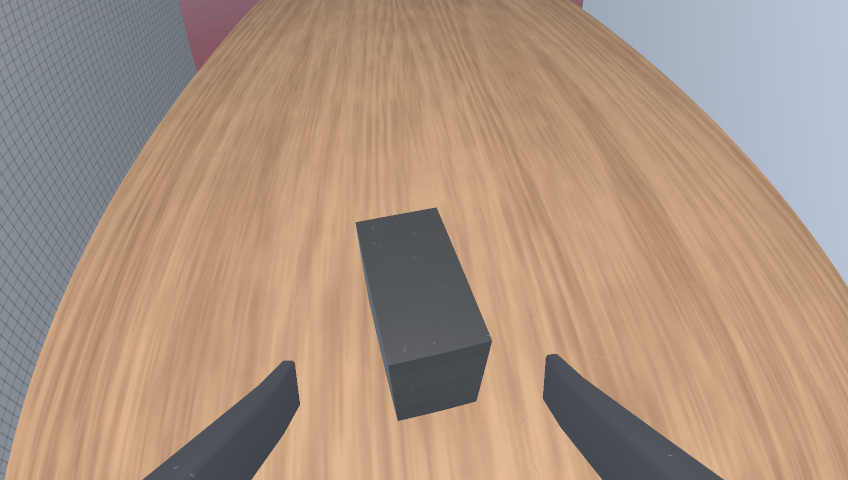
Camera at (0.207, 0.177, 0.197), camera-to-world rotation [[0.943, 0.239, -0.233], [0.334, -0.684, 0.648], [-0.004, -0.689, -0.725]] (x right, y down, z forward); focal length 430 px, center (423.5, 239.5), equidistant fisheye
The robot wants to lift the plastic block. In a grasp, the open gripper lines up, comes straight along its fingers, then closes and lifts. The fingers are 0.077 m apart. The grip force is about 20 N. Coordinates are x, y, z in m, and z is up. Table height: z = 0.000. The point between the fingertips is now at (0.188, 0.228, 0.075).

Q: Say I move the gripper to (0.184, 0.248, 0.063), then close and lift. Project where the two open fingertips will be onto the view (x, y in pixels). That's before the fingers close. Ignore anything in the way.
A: (323, 349) and (537, 343)

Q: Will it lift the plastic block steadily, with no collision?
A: No

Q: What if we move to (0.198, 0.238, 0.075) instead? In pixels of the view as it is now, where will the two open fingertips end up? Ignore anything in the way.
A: (340, 369) and (580, 359)

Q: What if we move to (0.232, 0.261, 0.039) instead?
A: (457, 387) and (634, 371)
